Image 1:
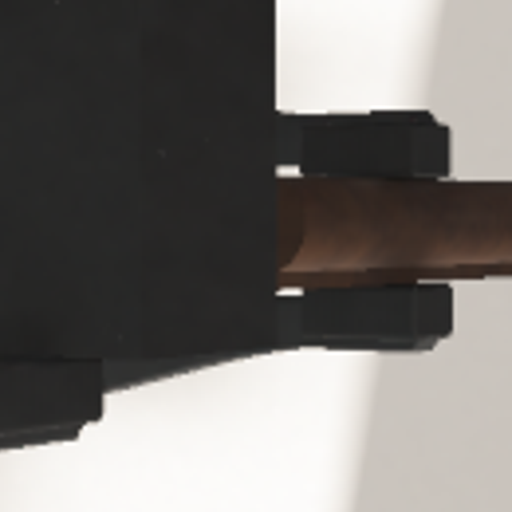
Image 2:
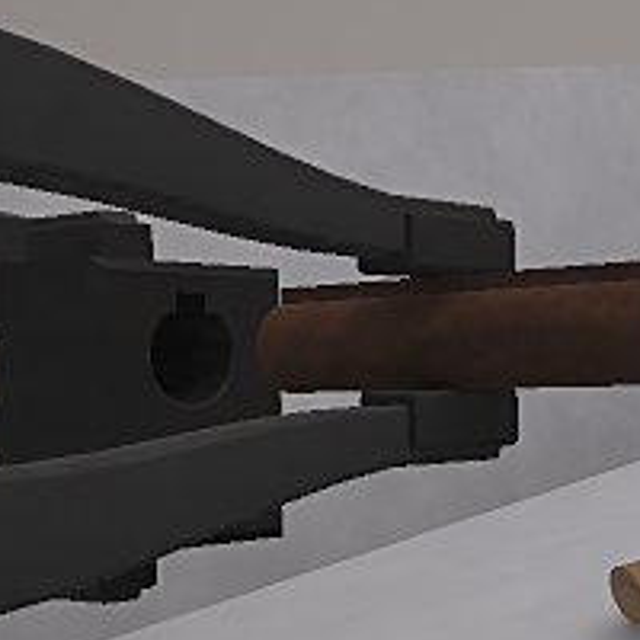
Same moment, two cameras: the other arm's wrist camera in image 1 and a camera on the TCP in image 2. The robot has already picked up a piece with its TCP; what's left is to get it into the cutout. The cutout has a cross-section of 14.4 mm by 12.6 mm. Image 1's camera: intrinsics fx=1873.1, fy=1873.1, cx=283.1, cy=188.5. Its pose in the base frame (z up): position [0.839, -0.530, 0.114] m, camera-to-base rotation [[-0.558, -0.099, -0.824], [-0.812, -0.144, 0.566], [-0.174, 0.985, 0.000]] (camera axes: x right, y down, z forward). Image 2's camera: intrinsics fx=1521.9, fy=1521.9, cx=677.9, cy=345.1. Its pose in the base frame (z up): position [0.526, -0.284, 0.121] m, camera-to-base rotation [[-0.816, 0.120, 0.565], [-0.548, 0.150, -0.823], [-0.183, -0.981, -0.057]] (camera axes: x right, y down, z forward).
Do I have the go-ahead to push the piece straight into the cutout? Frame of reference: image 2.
Yes. It's lined up and straight, so push it straight in.
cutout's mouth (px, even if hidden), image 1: [159, 220]
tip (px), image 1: [263, 224]
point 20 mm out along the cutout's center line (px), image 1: [272, 220]
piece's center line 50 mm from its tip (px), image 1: [483, 222]
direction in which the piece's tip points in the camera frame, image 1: [-0.57, -0.01, -0.82]
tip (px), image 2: [291, 348]
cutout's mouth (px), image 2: [193, 356]
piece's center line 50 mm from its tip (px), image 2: [621, 333]
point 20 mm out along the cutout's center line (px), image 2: [300, 351]
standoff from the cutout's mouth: 18.3 mm
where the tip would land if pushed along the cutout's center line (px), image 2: [194, 352]
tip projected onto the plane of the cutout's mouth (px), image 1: [160, 225]
